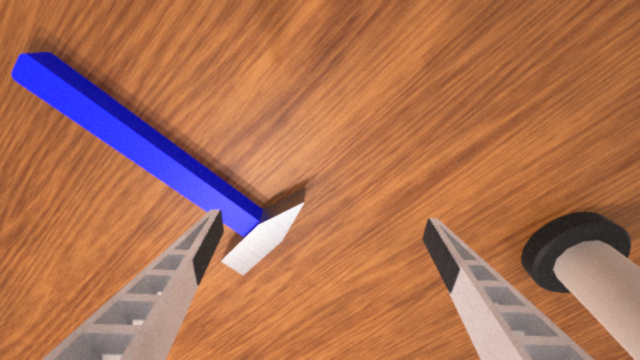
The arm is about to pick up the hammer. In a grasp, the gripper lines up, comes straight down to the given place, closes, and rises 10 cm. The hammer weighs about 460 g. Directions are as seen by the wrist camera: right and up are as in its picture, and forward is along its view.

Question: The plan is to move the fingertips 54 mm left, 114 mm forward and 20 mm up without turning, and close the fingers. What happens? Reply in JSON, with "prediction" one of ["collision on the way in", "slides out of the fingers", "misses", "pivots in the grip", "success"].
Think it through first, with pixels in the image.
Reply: Open fingertips: (204, 177) and (312, 182)
Their height above the table: 12 mm
Way in: a finger hits the hammer at (200, 178).
Answer: {"prediction": "collision on the way in"}
